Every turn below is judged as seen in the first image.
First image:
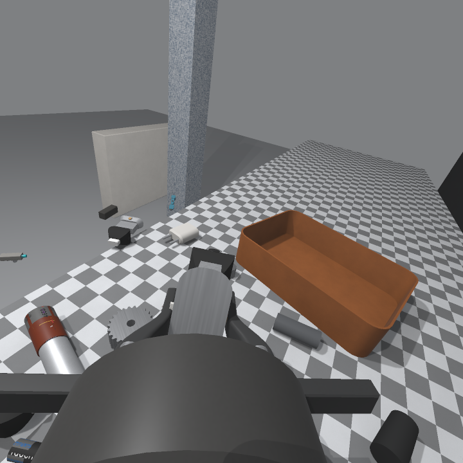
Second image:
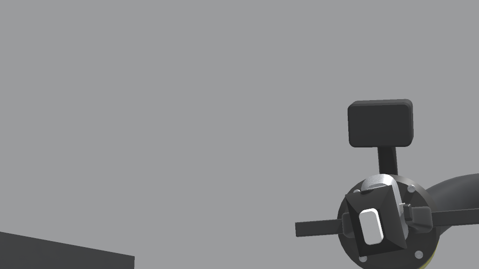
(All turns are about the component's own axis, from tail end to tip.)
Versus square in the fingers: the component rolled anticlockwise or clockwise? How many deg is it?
Clockwise, 7°
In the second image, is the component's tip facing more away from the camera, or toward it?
Toward
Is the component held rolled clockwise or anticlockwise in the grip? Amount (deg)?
Clockwise, 7°
